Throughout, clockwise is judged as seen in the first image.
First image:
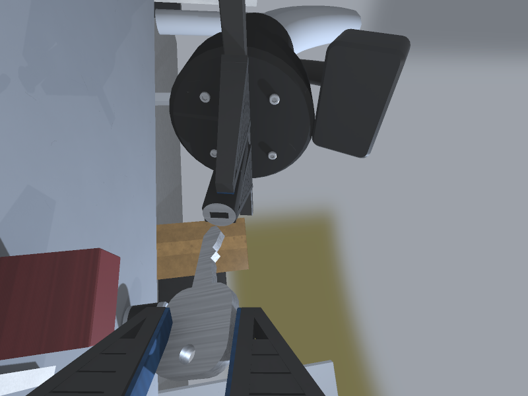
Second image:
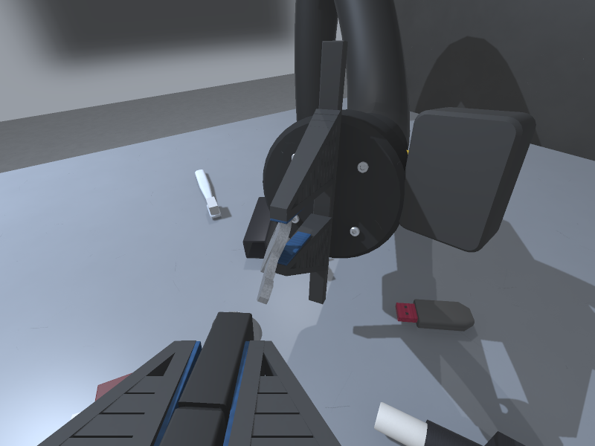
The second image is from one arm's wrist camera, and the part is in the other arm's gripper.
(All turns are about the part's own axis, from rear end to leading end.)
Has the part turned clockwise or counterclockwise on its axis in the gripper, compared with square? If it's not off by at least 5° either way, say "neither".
counterclockwise

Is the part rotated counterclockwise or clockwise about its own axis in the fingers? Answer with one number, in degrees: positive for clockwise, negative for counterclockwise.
-22

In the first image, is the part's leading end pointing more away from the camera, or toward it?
away
